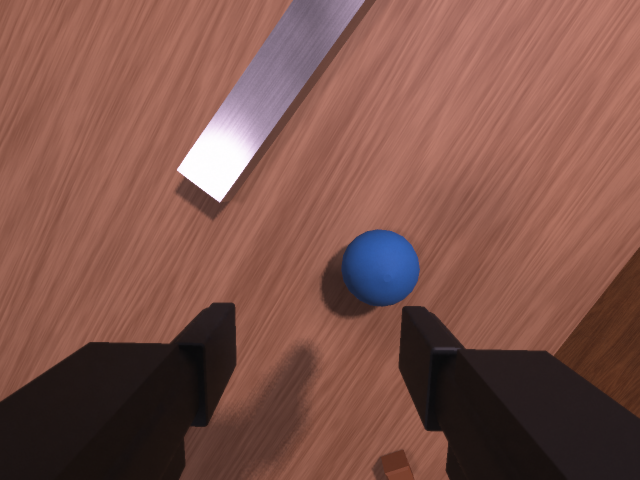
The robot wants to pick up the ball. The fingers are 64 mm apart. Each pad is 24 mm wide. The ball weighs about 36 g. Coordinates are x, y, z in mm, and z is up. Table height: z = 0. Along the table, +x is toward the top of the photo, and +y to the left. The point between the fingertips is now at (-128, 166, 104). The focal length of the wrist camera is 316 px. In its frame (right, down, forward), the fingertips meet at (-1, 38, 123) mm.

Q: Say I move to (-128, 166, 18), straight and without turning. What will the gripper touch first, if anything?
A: The ball

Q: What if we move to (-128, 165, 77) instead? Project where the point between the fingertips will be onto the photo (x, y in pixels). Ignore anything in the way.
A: (319, 310)

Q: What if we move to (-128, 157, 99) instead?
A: (339, 331)
